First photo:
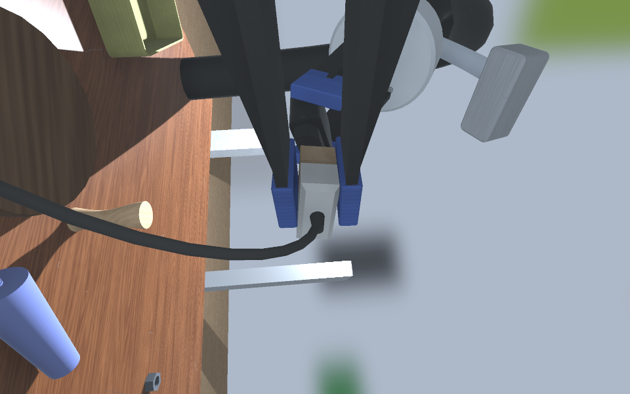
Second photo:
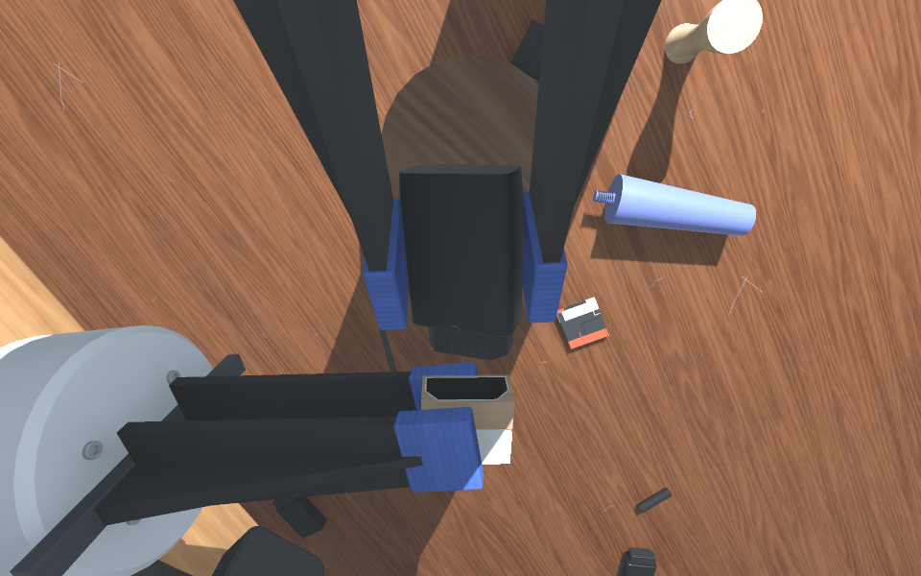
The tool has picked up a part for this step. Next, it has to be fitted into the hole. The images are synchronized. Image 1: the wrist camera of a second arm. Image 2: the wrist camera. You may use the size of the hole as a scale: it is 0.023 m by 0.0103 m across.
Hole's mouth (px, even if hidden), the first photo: (314, 174)
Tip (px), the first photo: (313, 156)
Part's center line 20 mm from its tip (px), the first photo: (312, 130)
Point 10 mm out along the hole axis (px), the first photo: (313, 160)
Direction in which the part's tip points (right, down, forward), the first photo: [0.04, 0.69, -0.72]
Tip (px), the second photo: (468, 347)
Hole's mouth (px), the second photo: (466, 388)
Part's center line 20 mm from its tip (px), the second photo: (465, 279)
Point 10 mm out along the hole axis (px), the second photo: (467, 358)
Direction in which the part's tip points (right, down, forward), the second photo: [0.05, 0.92, 0.40]
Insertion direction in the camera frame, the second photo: [-0.01, 0.92, 0.40]
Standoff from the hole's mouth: 13 mm
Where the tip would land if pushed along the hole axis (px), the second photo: (467, 388)
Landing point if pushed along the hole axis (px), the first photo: (314, 174)
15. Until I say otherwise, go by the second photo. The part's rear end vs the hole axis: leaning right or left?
Left
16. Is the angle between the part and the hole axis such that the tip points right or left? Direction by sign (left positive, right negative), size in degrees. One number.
-4
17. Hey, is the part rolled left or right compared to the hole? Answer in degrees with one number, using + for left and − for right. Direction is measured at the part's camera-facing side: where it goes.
23
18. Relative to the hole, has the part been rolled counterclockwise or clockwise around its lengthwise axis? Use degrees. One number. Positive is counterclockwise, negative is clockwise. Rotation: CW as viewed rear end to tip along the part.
-23
